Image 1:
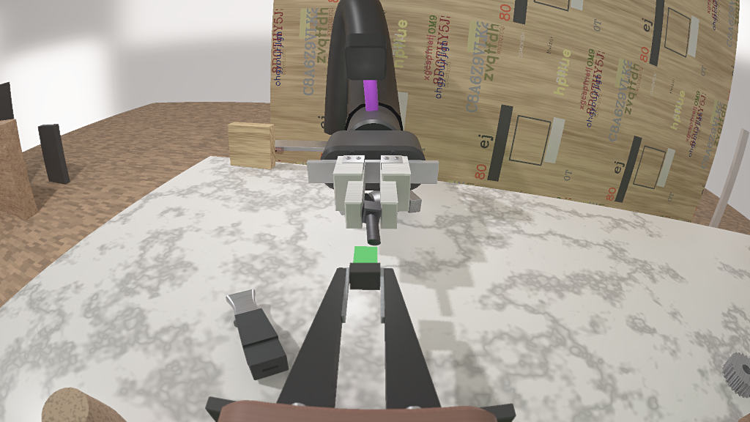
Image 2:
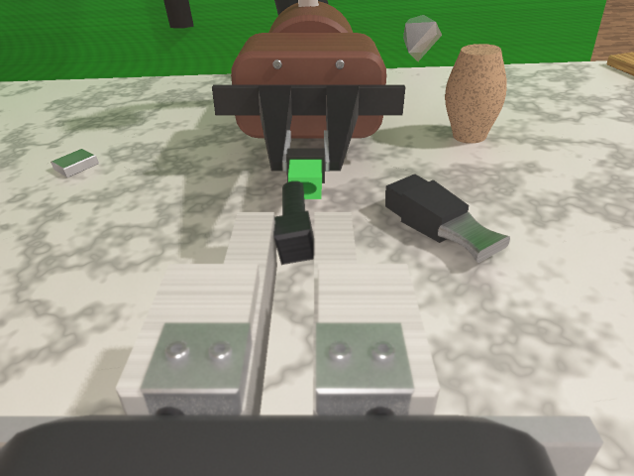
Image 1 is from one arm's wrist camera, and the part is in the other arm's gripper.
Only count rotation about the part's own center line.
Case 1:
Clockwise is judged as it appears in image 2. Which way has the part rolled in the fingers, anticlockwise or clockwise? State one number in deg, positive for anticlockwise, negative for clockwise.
9.9
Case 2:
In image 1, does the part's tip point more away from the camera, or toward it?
toward
